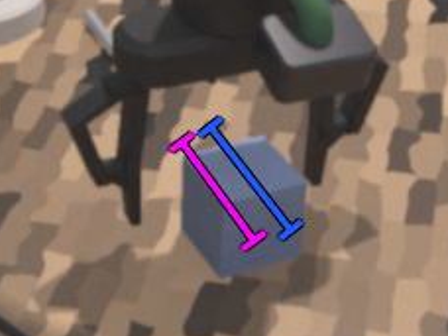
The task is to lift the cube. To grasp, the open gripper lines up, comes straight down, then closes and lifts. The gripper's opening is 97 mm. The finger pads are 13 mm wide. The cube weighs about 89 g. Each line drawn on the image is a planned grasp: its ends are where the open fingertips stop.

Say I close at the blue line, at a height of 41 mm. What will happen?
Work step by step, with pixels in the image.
Open fingertips: [210, 127] and [290, 230]
Way in: clear.
The fingers overlap it by 5 mm from their tips.
Width at the pads: 46 mm
Once gripped, the pads press on it head-on.
Weight: about 89 g
Center of mass: [241, 206], 3 mm horizontally from the middle of where it's gripped
The pads can hold that.
Answer: It's held firmly, and lifts cleanly.
